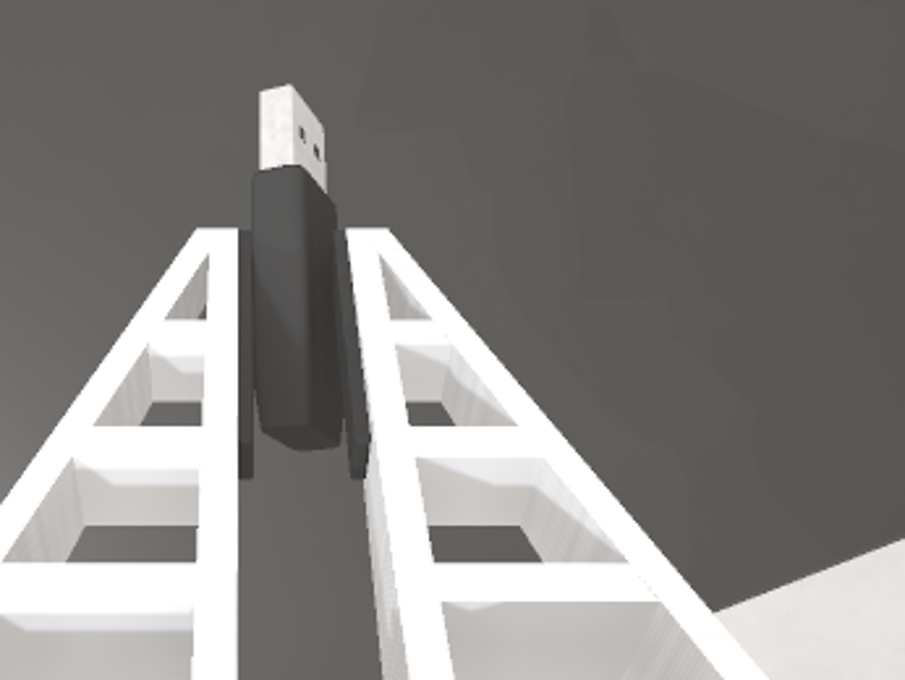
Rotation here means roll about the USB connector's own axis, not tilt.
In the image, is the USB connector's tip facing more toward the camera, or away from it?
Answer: Away

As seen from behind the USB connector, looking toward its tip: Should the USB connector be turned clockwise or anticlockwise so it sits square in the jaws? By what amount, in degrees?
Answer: Clockwise, 24°

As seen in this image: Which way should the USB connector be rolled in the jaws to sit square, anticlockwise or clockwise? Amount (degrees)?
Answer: Clockwise, 24°
